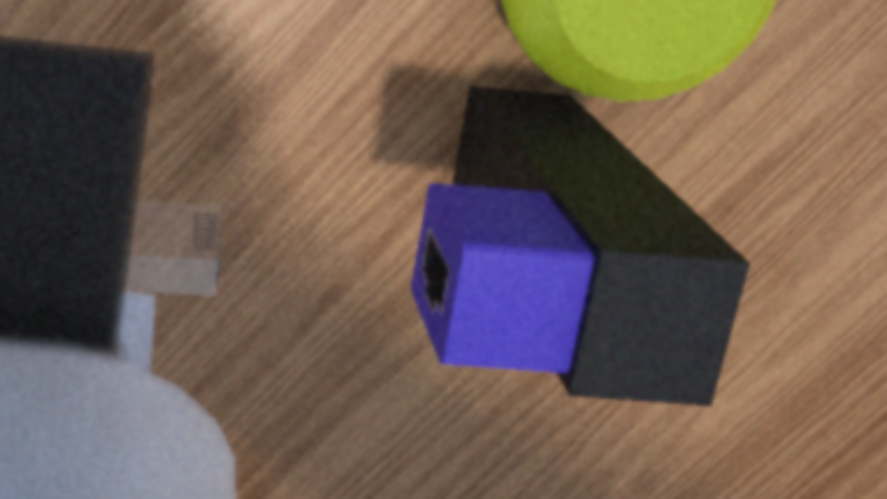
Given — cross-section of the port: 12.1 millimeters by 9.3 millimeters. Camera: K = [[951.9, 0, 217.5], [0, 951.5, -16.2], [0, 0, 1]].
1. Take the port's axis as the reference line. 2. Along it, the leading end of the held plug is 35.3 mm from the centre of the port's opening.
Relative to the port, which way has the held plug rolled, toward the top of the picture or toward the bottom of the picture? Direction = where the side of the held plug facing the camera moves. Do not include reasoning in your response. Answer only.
Down
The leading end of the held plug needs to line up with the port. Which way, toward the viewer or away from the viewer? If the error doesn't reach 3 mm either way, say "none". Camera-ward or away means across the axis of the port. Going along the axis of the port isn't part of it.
Away
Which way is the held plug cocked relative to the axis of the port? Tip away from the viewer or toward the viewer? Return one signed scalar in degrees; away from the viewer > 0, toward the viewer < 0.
-2
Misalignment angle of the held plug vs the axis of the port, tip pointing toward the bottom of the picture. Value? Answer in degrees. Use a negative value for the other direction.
-1
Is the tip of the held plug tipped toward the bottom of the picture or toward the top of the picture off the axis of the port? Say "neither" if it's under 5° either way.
neither
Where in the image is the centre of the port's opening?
(435, 269)
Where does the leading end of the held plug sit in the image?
(219, 249)
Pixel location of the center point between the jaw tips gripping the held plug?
(73, 203)
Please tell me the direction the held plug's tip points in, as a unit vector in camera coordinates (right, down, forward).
[1.00, 0.07, 0.03]
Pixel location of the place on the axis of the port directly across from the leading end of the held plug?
(213, 251)
